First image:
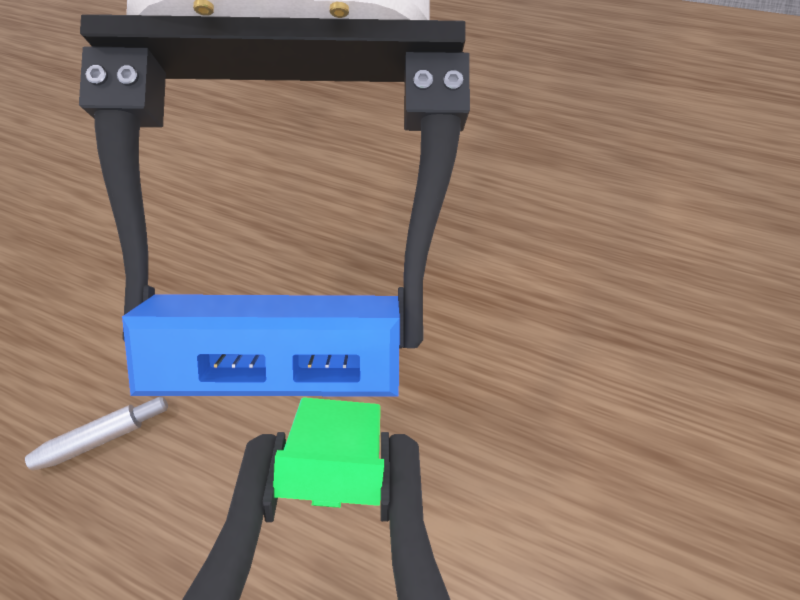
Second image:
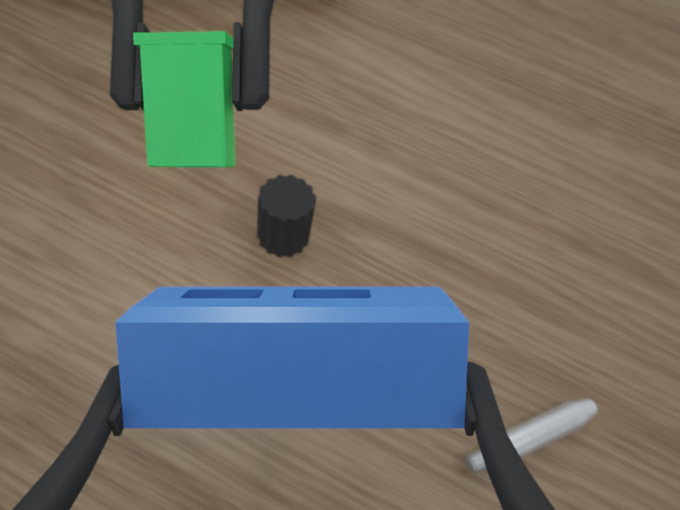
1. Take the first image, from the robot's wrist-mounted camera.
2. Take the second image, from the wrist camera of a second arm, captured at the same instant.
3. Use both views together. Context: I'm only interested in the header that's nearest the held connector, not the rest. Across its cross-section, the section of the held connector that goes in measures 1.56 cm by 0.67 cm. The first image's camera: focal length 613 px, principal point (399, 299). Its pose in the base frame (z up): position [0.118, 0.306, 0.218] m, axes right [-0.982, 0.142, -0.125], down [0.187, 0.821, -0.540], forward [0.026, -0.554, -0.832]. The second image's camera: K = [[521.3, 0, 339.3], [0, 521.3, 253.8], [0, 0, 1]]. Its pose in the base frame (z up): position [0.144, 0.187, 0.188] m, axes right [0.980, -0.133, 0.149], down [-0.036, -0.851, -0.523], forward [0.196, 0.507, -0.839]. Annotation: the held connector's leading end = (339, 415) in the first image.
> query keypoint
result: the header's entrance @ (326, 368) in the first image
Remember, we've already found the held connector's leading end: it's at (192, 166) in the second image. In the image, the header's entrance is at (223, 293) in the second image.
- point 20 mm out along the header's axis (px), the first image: (317, 403)

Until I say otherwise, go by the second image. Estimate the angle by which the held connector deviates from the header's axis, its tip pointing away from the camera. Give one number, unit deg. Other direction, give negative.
0

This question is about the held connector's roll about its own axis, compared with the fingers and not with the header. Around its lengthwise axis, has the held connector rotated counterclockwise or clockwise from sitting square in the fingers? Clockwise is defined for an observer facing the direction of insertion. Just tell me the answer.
clockwise

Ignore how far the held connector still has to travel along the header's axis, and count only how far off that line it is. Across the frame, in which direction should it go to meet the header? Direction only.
right
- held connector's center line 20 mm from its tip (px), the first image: (330, 468)
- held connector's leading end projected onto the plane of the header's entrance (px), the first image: (347, 368)
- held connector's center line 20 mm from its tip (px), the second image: (187, 59)
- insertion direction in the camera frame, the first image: [-0.02, -0.25, 0.97]
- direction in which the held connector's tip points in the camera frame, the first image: [-0.02, -0.25, 0.97]

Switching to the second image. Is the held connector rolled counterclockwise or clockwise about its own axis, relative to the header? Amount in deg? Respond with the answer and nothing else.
clockwise, 5°
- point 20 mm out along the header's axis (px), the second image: (219, 195)
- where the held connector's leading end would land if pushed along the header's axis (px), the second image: (198, 293)

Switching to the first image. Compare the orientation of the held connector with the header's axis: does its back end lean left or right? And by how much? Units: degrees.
0°
